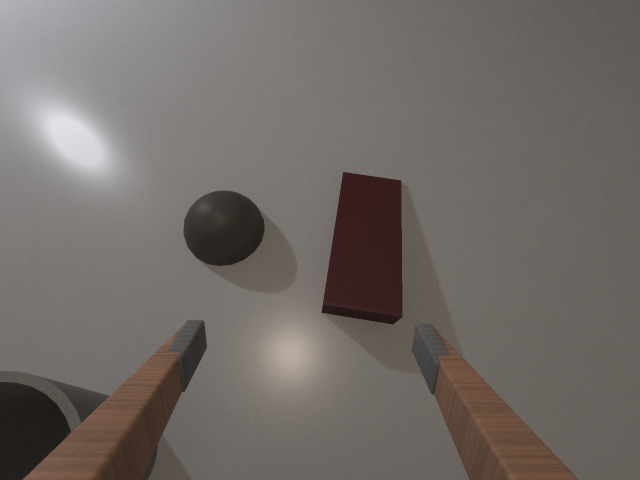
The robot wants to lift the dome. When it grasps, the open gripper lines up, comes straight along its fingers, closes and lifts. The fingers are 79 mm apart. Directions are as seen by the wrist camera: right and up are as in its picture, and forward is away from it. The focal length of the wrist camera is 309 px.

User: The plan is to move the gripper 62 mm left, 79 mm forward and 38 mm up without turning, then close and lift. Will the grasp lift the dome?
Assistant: No.

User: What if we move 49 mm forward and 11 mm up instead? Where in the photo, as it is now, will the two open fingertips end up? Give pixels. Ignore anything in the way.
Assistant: (240, 286) and (385, 288)

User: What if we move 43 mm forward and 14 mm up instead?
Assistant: (236, 281) and (388, 284)
